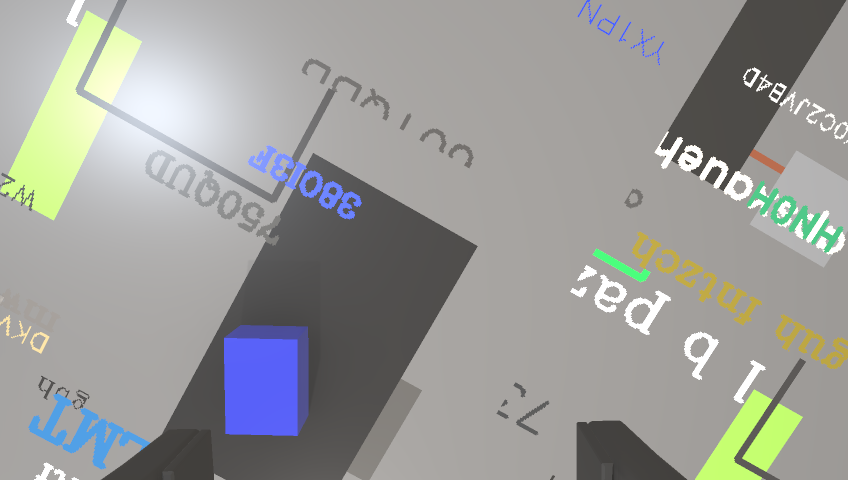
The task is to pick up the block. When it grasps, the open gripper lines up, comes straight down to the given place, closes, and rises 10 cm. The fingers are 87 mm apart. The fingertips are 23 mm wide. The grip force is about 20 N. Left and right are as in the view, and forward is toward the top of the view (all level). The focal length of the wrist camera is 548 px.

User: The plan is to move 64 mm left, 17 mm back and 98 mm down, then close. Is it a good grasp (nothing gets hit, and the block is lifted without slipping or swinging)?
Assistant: Yes.

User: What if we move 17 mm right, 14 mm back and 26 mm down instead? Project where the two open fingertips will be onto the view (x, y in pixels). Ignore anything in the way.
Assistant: (308, 473) and (608, 467)

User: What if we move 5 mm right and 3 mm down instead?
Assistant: (240, 467) and (593, 460)

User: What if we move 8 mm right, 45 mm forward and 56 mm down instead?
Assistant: (296, 257) and (557, 251)
